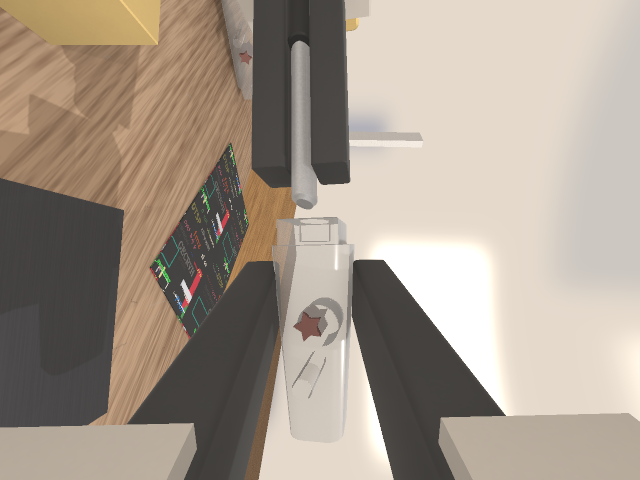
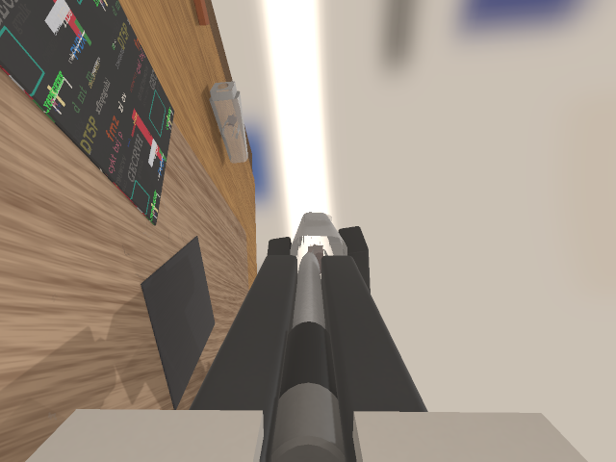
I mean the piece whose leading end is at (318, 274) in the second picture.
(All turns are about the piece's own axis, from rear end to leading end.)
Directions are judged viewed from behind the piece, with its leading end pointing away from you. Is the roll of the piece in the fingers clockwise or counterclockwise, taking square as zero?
counterclockwise
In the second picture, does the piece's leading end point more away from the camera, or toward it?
toward
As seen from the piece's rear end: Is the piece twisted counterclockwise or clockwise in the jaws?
counterclockwise
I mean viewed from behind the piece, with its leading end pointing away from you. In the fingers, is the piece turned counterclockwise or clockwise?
counterclockwise
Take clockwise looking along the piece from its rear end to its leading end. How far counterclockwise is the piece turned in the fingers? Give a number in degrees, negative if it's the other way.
11.3
